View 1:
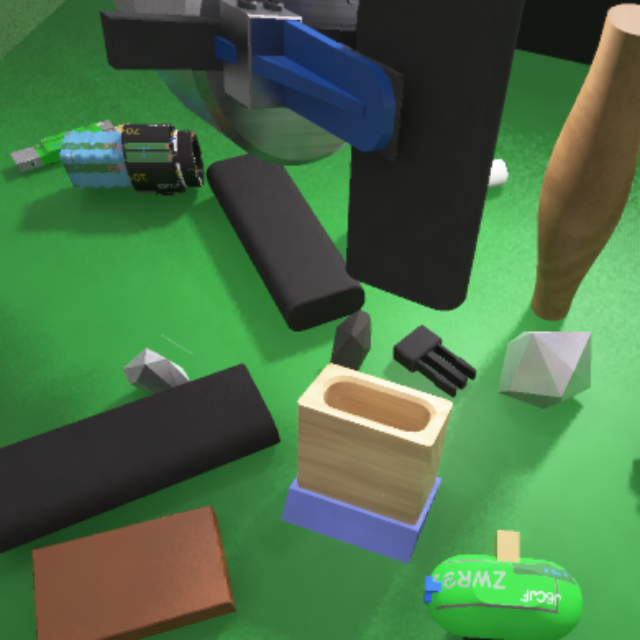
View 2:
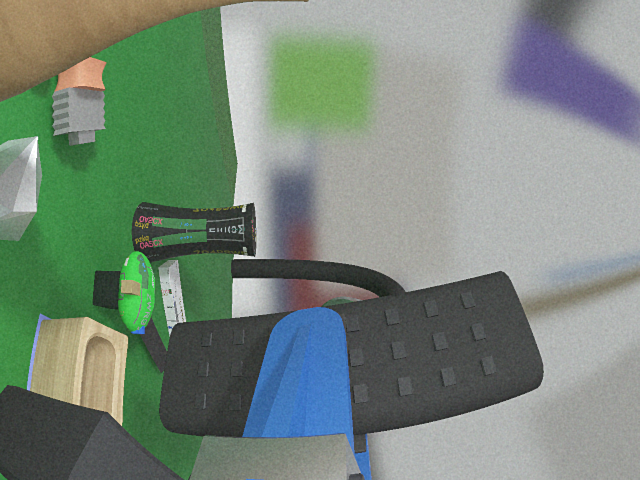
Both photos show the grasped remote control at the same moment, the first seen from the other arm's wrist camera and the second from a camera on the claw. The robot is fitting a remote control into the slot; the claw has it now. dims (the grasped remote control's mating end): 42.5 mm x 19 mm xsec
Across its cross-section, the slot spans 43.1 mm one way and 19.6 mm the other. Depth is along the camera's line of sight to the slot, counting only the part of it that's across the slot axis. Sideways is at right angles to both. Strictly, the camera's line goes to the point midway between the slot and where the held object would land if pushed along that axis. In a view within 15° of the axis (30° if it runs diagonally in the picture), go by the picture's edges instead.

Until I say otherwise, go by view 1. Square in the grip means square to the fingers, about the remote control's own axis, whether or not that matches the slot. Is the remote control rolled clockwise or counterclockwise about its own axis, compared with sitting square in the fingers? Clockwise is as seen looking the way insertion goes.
Counterclockwise
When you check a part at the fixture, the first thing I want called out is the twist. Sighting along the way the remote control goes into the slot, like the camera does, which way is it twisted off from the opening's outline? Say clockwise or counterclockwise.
clockwise
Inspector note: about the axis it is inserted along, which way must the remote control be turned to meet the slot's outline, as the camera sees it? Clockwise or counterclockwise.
counterclockwise
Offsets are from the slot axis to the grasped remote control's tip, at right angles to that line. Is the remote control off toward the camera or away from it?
away
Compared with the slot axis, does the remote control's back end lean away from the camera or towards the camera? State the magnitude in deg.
Towards, 0.7 degrees
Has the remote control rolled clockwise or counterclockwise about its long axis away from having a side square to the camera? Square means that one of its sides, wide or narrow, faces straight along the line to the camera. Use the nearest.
Clockwise
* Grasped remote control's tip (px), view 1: (405, 284)
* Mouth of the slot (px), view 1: (377, 402)
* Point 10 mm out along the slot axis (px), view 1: (380, 381)
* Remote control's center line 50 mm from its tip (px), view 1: (424, 123)
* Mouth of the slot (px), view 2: (100, 381)
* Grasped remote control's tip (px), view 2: (178, 377)
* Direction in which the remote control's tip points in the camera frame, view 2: [-0.98, 0.18, 0.12]
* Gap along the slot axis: 49.9 mm
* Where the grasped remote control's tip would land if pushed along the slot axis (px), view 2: (96, 372)
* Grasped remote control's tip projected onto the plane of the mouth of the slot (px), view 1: (389, 401)
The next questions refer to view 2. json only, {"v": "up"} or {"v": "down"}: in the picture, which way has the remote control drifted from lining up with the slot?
{"v": "up"}
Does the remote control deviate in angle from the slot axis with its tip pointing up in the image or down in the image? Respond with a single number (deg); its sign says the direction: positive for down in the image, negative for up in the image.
-0.7
